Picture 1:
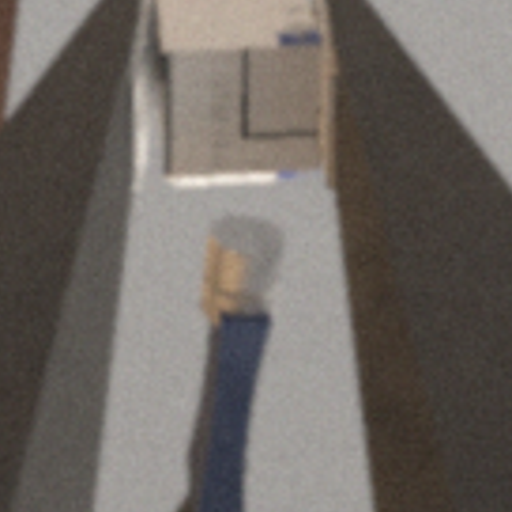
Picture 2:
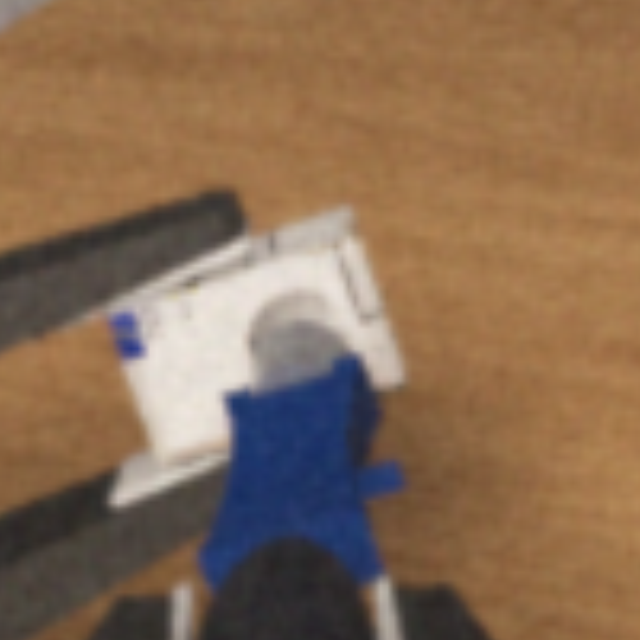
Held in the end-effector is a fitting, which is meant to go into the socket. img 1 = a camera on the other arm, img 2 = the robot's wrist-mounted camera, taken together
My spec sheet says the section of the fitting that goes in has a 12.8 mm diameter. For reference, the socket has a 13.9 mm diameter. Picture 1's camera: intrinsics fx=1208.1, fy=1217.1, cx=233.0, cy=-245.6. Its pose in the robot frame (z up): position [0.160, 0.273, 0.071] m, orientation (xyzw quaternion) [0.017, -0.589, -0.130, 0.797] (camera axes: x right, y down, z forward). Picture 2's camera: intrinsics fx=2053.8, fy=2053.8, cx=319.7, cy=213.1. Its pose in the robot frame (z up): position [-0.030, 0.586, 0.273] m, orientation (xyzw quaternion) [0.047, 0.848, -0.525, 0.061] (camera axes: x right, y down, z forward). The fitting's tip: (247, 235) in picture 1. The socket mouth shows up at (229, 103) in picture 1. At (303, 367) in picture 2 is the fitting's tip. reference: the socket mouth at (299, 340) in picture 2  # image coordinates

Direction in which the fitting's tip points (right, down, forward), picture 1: [0.12, -0.98, -0.14]
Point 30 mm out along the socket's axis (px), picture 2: (305, 407)
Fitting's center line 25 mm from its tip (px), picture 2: (298, 463)
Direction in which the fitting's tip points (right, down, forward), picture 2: [0.02, -0.35, 0.94]
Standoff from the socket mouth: 24.7 mm
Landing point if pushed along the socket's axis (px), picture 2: (299, 314)
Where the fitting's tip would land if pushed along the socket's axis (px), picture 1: (248, 98)

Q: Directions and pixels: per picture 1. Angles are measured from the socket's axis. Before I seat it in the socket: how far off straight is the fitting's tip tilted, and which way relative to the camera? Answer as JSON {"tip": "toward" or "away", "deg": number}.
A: {"tip": "away", "deg": 6.1}

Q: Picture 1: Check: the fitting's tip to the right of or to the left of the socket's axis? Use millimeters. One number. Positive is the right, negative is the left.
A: 3.2

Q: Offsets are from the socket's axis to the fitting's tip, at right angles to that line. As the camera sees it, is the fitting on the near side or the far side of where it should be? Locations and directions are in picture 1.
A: the far side

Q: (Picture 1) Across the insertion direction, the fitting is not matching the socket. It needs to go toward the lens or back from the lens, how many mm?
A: Toward the lens, 1.4 mm.
